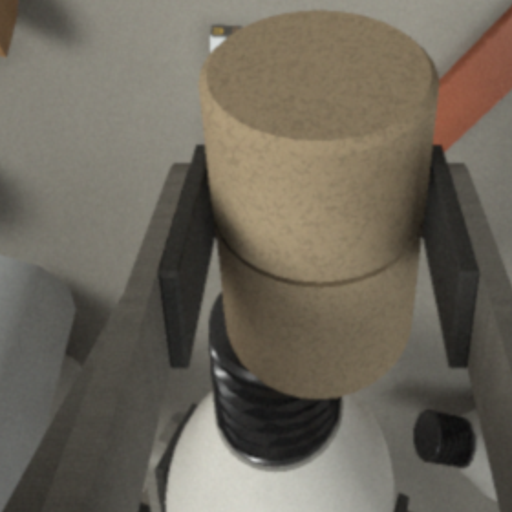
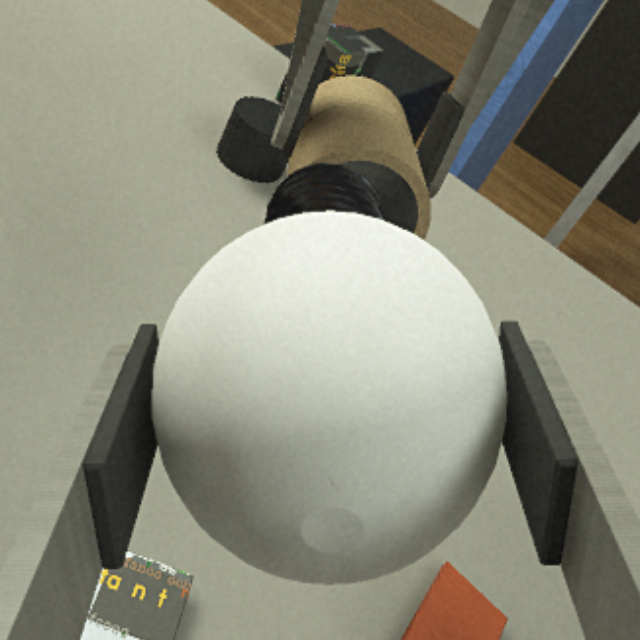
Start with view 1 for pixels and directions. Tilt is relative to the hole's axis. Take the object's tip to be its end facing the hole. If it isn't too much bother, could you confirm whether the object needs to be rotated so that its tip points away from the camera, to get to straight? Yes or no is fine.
No
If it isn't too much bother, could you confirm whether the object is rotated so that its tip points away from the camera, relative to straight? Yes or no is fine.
Yes
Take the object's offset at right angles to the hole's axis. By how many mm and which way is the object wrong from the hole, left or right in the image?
7.7 mm left
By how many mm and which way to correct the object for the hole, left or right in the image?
7.7 mm right
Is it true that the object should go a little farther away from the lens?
No
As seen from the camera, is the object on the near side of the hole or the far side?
far
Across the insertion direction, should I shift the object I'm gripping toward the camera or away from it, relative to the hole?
I should shift it toward the camera.
